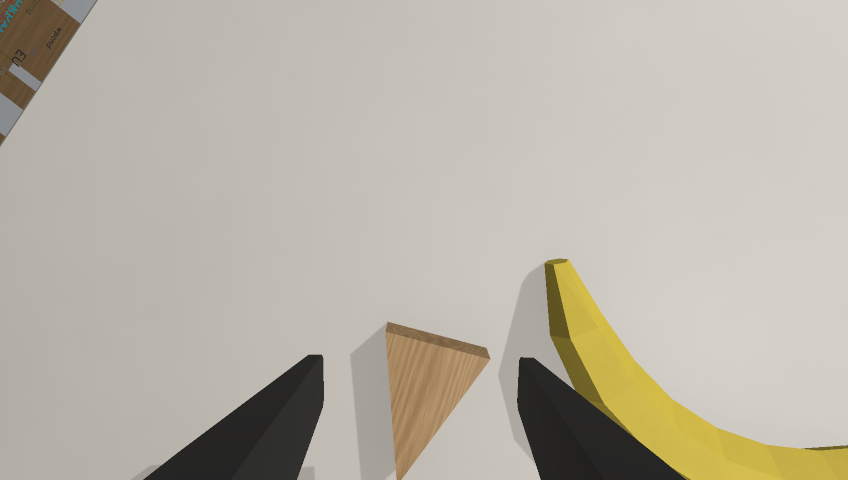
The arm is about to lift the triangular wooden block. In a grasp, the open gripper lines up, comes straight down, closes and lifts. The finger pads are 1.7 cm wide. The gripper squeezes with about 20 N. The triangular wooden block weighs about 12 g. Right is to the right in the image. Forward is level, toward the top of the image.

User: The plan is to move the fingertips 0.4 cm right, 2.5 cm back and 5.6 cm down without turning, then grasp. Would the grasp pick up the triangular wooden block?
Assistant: Yes
